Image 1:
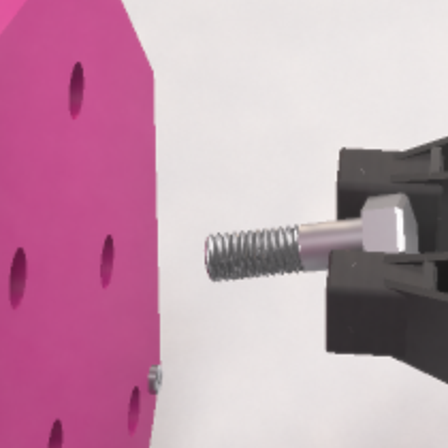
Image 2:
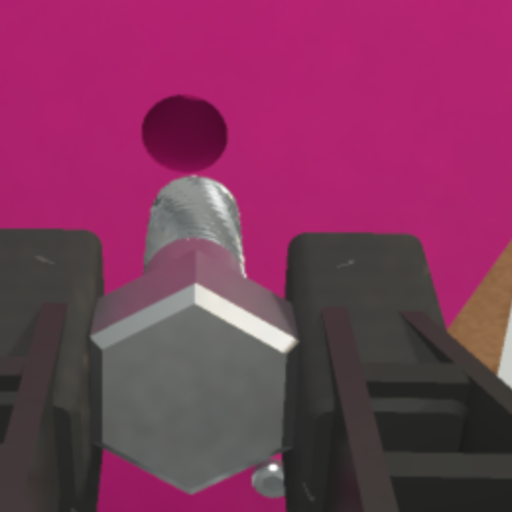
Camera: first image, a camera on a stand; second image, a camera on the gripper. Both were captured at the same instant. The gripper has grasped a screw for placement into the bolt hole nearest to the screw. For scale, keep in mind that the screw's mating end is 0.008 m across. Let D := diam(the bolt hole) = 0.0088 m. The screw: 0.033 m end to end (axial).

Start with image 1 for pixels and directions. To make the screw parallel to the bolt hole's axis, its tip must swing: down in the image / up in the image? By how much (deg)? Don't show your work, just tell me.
10 deg up

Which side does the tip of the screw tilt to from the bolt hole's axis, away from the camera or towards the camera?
Away

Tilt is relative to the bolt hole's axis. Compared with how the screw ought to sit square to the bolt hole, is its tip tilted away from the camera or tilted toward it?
Away from the camera

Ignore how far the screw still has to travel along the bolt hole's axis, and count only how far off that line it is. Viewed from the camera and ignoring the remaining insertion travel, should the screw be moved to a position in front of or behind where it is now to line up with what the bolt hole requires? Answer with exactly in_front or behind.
in_front

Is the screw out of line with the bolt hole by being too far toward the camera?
No
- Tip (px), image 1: [210, 258]
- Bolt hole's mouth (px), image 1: [107, 261]
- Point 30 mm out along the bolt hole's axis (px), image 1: [292, 275]
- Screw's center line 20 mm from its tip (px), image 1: [331, 245]
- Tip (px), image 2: [194, 216]
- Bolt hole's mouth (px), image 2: [184, 134]
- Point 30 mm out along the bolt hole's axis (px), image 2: [151, 301]
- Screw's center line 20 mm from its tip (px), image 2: [193, 310]
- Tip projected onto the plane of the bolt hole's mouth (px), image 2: [206, 135]
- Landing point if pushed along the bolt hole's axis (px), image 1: [110, 251]

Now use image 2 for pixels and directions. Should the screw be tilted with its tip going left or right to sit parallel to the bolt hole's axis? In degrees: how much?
3 deg right

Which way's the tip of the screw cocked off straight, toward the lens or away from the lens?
Away
